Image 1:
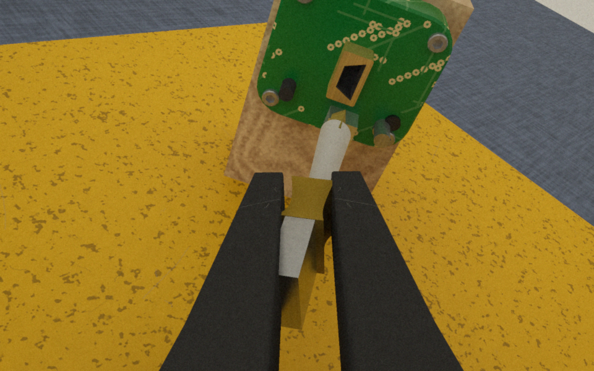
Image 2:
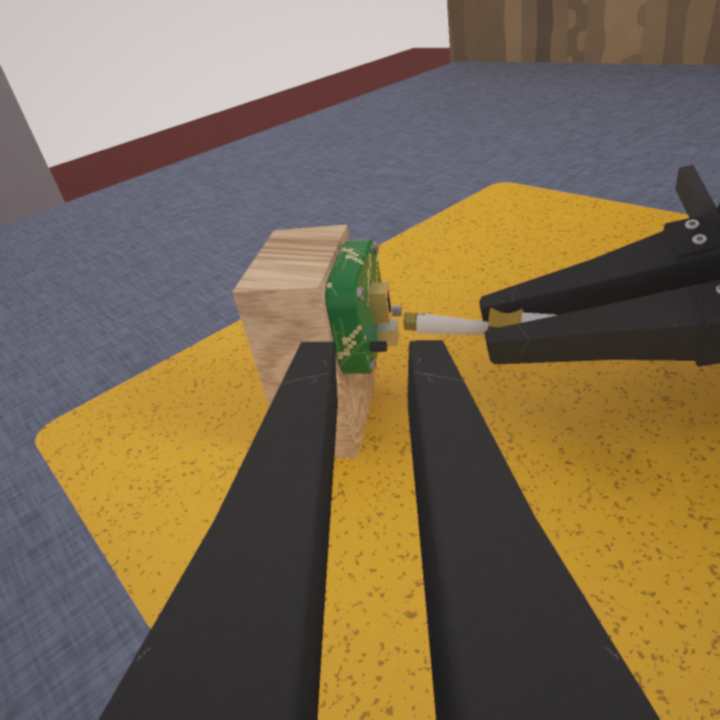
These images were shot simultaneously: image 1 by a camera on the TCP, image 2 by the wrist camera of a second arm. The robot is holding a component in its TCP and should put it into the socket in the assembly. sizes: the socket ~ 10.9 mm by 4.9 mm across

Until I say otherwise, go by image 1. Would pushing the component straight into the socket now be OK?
No. Tilt the component's rear end 5.4 deg to the right and 3.5 deg nearer to the camera, pivoting on its tip. Roll it 20.0 deg clockwise, as seen from its rear end. Move the component 1 mm to the right and 11 mm nearer to the camera. Then push it straight in.
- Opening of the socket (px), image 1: (349, 79)
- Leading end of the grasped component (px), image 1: (339, 122)
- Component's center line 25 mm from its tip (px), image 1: (322, 178)
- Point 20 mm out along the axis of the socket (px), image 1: (345, 116)
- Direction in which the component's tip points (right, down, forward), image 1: [0.23, -0.65, 0.73]
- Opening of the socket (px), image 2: (389, 302)
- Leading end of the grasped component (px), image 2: (404, 322)
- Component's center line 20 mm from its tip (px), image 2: (451, 326)
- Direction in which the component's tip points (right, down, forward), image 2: [-0.97, -0.09, 0.24]
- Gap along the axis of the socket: 5 mm
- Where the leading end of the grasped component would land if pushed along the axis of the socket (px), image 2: (392, 322)
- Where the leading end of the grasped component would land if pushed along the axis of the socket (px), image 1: (340, 113)
